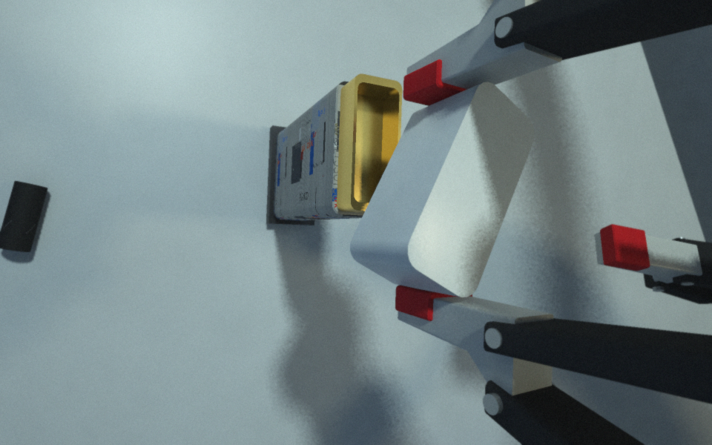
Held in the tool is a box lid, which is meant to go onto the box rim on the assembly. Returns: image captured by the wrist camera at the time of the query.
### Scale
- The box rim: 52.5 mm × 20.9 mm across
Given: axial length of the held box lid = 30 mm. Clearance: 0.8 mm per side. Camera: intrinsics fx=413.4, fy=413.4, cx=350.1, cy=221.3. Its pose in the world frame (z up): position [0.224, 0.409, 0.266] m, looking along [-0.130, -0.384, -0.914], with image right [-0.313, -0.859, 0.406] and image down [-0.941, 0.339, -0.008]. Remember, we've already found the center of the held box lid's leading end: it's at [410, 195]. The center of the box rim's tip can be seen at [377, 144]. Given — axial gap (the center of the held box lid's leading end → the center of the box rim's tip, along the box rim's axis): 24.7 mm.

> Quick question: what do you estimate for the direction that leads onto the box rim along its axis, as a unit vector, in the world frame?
[0.00, 0.00, -1.00]

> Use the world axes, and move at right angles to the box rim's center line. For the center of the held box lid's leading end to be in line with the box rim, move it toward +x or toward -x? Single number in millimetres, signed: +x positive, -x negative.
+20.3

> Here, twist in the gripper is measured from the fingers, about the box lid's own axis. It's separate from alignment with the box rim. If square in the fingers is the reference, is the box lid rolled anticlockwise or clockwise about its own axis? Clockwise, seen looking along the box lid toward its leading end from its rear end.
Clockwise

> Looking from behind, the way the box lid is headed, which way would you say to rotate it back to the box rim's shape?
Counterclockwise.

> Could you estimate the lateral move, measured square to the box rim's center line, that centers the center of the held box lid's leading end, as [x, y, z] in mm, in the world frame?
[20.3, -7.9, 0.0]

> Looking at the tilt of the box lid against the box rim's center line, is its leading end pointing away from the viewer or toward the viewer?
Toward

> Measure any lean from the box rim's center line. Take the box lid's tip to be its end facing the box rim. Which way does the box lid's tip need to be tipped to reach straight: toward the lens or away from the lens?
Away from the lens, by 4.2°.

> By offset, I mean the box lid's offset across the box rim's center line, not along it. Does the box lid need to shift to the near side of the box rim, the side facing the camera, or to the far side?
far

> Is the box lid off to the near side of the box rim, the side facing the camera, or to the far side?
near

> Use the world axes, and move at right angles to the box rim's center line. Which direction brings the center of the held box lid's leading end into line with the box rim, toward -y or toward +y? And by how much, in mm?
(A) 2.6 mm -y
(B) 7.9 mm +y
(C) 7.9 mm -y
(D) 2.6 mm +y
C

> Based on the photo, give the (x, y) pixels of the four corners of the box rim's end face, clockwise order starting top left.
[355, 72], [402, 82], [398, 212], [350, 210]

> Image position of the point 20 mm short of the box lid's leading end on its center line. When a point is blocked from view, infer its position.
[451, 190]

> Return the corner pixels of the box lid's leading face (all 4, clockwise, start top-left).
[416, 104], [466, 146], [404, 290], [343, 254]

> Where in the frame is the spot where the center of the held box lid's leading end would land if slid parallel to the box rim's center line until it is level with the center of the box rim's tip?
[376, 199]

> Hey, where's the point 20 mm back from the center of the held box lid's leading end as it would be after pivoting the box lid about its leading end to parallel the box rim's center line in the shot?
[447, 191]
